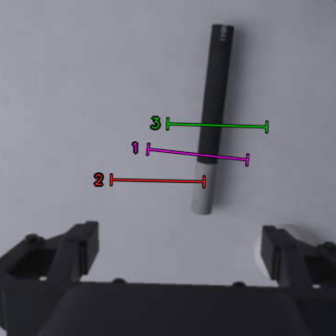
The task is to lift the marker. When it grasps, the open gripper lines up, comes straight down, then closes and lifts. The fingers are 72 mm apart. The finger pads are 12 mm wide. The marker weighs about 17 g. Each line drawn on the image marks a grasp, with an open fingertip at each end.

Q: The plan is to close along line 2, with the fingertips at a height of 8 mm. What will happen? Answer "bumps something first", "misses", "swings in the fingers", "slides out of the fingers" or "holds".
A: bumps something first
